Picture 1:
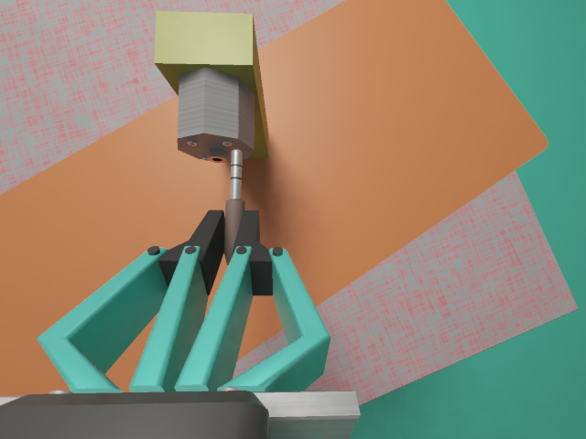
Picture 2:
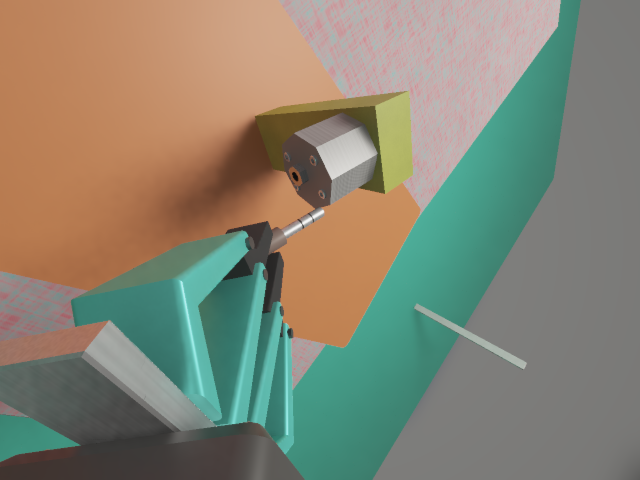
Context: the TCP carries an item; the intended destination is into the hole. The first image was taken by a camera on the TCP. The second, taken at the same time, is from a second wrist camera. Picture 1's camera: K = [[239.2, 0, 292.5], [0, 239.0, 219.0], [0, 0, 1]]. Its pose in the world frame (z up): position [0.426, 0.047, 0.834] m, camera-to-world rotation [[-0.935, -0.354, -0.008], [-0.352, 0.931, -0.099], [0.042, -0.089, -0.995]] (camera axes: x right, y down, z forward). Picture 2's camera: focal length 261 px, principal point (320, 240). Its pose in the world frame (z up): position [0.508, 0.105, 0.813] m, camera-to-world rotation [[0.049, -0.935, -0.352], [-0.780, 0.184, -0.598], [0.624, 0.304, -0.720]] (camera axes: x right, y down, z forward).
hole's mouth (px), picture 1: (217, 159)
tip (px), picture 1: (236, 150)
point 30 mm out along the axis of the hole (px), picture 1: (216, 203)
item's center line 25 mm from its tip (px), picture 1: (235, 192)
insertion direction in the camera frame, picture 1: [-0.01, -1.00, 0.09]
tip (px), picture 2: (322, 211)
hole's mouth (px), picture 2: (295, 176)
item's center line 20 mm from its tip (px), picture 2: (295, 226)
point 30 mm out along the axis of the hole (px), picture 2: (254, 197)
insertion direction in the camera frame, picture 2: [0.74, -0.51, 0.43]
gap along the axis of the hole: 2.7 mm
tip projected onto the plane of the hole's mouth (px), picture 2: (325, 209)
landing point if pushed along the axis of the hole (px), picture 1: (236, 146)
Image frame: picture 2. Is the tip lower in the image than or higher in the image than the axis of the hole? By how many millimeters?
26.1 mm lower
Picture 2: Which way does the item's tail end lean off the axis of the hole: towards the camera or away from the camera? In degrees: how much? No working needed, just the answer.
0°
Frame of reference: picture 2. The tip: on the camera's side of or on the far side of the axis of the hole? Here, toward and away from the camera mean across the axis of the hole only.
camera's side
